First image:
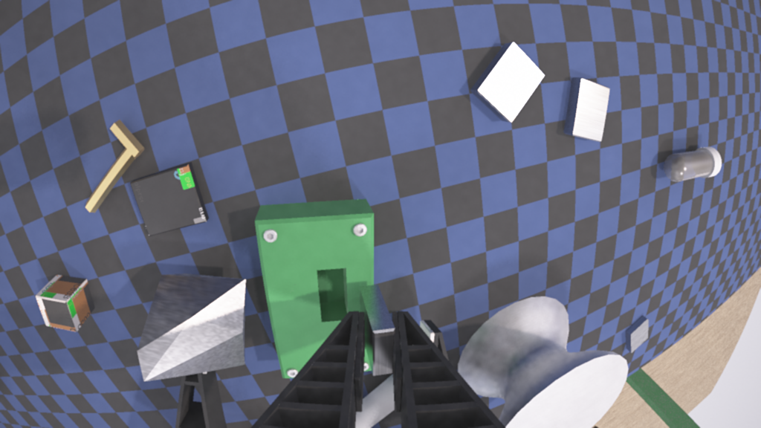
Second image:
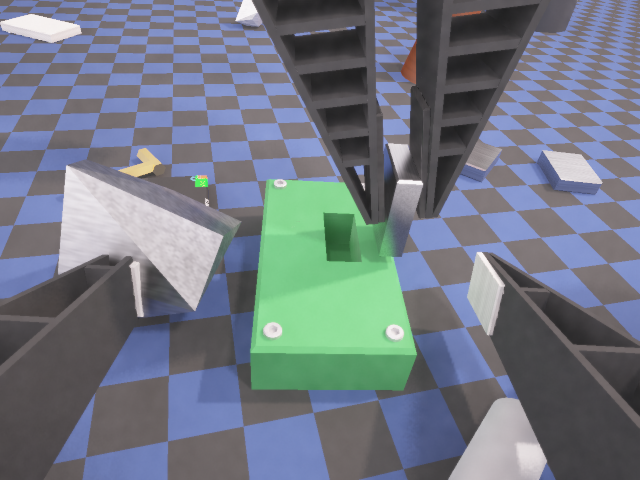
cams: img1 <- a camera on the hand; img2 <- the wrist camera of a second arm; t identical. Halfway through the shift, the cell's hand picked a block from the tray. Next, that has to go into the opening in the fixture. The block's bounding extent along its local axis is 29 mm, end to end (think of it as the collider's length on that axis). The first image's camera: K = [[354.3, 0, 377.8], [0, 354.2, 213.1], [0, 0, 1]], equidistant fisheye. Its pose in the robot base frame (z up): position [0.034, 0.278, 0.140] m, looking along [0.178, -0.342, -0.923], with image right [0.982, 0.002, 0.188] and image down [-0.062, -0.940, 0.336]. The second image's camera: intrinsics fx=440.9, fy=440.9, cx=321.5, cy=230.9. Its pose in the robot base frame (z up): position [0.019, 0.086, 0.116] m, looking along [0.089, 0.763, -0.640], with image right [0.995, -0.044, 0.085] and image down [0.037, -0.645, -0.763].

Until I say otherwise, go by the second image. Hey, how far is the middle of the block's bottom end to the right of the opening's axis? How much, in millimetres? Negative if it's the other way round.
14.3
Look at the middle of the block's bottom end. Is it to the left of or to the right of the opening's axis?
right
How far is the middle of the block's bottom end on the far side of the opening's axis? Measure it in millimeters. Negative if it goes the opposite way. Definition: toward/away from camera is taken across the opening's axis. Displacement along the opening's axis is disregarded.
-0.5
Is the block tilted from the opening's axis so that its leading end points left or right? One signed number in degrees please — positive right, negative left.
-1
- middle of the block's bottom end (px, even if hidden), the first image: [368, 306]
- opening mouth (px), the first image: [333, 296]
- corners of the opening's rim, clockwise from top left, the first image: [316, 270], [346, 267], [348, 319], [321, 322]
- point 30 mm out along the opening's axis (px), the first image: [340, 344]
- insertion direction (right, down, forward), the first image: [-0.19, -0.34, 0.92]
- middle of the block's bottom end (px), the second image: [384, 235]
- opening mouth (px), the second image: [341, 235]
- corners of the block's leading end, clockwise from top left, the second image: [372, 216], [389, 217], [398, 257], [380, 256]
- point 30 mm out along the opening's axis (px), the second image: [352, 159]
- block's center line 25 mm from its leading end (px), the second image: [400, 172]
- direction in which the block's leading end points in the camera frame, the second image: [-0.10, 0.76, 0.65]
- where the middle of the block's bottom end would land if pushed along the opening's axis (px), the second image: [382, 244]
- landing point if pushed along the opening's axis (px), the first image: [367, 301]
